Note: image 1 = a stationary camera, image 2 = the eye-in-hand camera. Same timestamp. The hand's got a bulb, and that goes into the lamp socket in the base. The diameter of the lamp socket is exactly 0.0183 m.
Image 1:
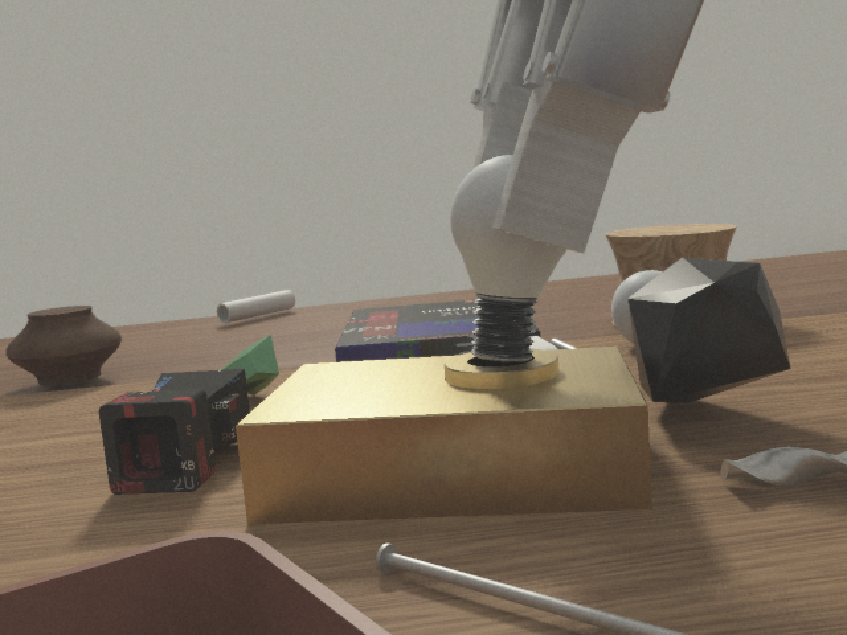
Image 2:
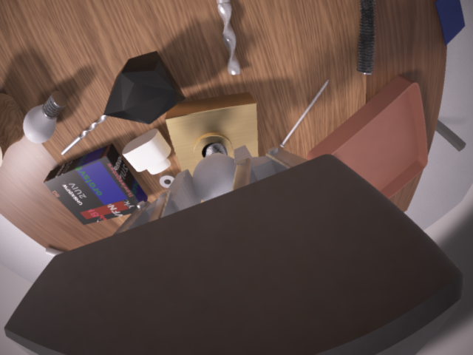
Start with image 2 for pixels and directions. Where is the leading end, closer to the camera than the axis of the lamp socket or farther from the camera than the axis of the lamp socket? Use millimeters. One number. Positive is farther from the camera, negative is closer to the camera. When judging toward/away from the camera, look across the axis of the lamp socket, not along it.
0
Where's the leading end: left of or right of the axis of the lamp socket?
right
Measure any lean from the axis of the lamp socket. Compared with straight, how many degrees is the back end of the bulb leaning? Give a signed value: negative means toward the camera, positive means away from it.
-8°
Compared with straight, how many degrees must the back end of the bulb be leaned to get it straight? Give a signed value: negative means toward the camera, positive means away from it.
+8°
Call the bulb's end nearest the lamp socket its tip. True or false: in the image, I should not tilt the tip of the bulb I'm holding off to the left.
False
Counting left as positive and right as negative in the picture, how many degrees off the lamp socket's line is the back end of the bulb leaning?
3°
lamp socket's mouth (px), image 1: (500, 359)
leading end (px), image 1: (501, 356)
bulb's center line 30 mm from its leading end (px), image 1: (510, 244)
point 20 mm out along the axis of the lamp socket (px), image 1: (495, 286)
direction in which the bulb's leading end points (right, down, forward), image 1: [-0.07, 0.99, 0.13]
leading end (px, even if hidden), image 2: (216, 152)
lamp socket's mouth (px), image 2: (213, 152)
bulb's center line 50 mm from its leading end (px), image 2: (219, 192)
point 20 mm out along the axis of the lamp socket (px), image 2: (215, 168)
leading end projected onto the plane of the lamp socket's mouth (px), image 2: (216, 151)
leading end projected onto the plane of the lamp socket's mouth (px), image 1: (501, 361)
